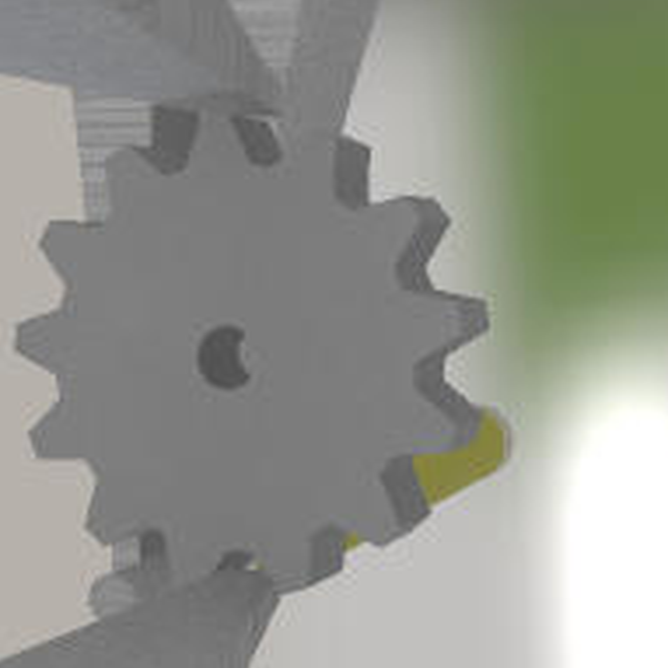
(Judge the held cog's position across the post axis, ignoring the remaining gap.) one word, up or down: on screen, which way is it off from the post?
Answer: up

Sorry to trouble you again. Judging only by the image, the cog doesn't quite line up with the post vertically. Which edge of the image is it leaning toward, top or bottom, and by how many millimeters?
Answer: Top, 18.5 mm

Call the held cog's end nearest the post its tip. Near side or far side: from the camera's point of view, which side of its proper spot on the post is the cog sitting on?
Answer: Near side

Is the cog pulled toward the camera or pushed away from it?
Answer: pulled

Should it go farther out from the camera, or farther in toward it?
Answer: Farther out from the camera, 25.9 mm.
